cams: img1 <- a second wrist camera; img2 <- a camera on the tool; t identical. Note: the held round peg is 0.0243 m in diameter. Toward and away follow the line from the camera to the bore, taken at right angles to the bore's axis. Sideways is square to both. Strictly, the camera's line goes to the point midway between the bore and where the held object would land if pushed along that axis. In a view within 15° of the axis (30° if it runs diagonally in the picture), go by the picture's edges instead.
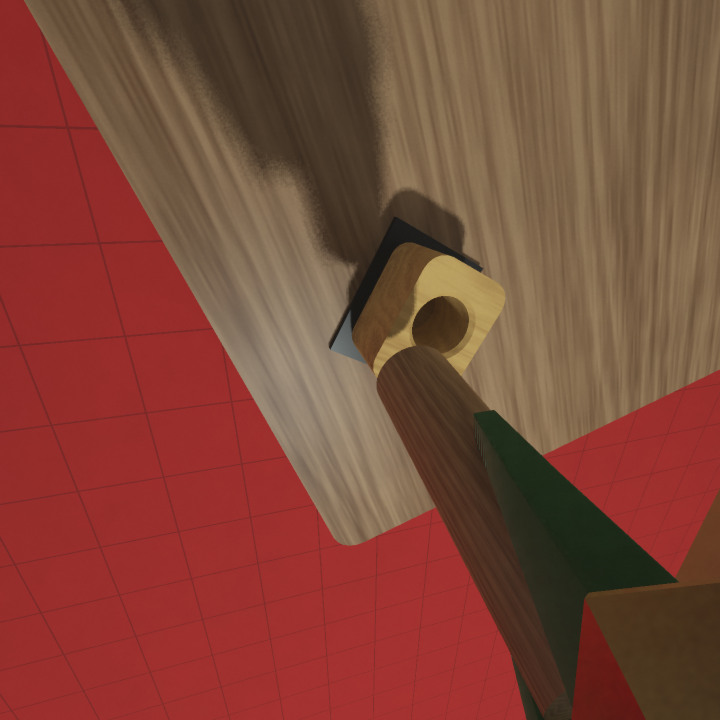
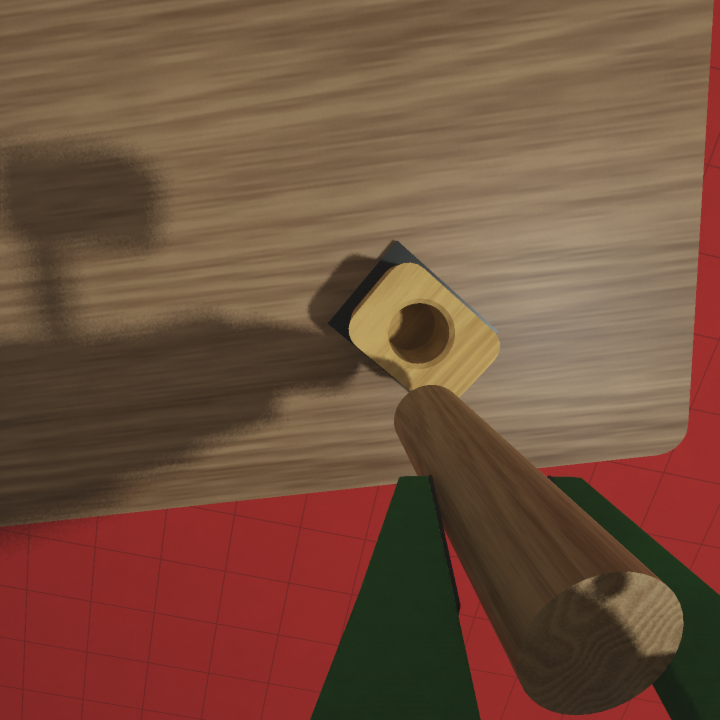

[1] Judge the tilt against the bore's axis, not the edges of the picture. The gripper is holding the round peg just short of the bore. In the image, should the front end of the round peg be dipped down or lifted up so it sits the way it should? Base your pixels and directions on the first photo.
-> down

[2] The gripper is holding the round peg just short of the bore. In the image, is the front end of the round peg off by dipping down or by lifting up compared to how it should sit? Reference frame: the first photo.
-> up

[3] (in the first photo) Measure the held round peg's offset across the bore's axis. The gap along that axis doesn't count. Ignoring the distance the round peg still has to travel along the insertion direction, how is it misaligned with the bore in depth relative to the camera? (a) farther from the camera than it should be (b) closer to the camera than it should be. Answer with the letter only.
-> b

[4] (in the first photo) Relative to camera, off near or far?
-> Near

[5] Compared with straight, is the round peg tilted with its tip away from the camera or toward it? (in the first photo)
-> It's tilted with its tip toward the camera.

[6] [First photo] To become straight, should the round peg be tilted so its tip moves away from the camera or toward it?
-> It should be tilted so its tip moves away from the camera.
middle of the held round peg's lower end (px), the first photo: (412, 378)
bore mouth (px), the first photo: (443, 327)
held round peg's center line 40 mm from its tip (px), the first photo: (475, 471)
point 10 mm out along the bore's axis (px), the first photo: (455, 336)
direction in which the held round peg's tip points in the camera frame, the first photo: [-0.26, -0.51, 0.82]
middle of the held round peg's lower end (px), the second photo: (429, 419)
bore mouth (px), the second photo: (419, 334)
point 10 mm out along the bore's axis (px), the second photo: (423, 338)
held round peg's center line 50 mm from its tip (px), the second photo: (495, 507)
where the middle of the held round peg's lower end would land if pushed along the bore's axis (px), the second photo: (417, 394)
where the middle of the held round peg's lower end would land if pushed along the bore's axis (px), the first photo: (384, 345)
